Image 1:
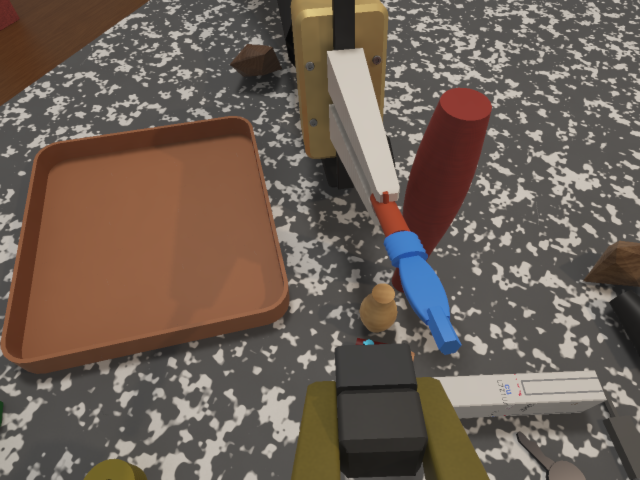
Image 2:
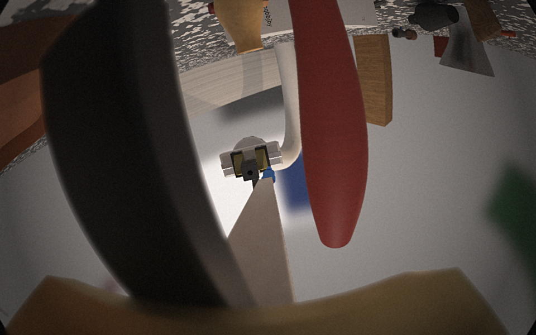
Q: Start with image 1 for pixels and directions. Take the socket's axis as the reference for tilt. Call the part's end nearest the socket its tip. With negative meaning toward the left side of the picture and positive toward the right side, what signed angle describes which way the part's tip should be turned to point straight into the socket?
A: -7.0°

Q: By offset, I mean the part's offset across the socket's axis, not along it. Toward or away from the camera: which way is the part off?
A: Away from the camera

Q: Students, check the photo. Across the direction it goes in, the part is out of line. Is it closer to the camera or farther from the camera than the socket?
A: Farther

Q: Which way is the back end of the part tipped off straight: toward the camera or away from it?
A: The back end is tipped away from the camera.

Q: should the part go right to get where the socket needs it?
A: no

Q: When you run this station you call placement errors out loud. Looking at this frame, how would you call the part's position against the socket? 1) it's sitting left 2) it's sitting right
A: 2

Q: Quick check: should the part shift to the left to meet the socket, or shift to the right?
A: It should shift to the left.
